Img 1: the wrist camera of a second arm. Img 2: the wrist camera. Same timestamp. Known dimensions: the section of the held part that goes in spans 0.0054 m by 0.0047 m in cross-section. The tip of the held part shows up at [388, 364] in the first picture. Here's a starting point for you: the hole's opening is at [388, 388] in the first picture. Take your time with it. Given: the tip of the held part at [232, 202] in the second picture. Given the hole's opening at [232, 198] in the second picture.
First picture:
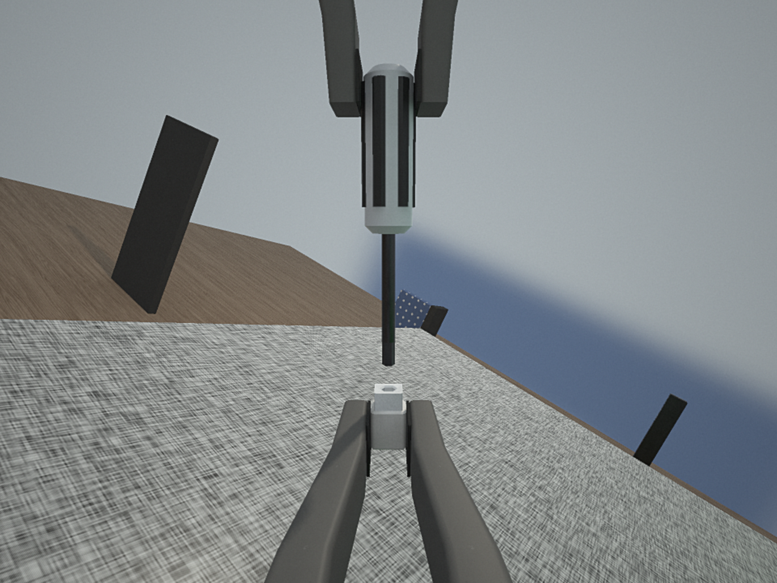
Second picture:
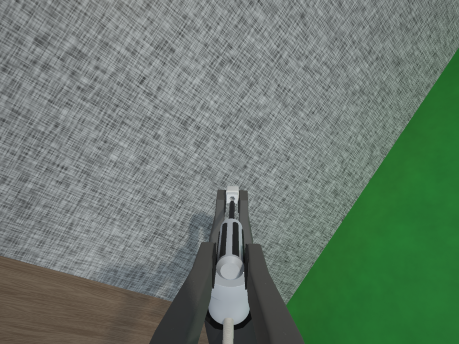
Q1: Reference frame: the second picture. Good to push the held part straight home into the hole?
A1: Yes. It's lined up and straight, so guide it straight in.
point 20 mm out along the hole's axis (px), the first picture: [388, 341]
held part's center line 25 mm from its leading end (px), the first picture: [388, 304]
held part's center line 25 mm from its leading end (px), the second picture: [231, 212]
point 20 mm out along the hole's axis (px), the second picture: [232, 206]
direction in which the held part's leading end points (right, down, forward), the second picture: [0.02, -0.28, 0.96]
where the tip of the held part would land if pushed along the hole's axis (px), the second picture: [232, 198]
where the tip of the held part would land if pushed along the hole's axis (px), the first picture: [388, 388]
